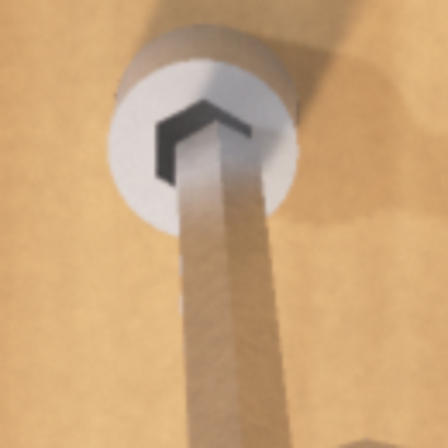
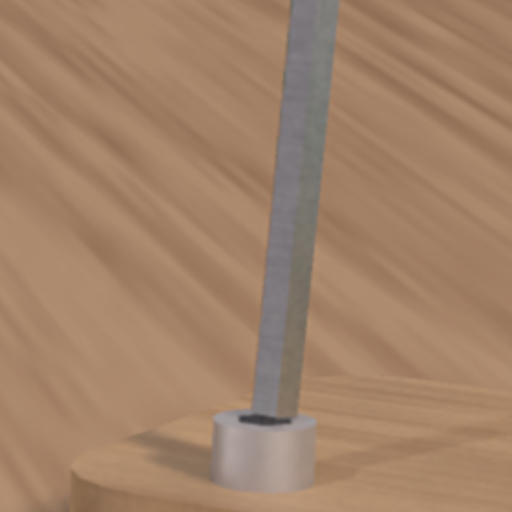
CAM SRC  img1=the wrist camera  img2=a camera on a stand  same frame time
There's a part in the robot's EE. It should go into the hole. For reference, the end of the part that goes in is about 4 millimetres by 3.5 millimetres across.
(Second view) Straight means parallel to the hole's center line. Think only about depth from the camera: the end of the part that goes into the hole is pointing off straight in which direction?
Toward the camera
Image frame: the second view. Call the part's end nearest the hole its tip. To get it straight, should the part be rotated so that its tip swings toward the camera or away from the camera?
Away from the camera
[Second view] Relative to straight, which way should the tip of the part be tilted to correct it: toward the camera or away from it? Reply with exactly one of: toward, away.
away
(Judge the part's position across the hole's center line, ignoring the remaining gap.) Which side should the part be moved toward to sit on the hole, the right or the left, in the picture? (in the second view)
left
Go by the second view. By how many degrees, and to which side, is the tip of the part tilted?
3° to the left
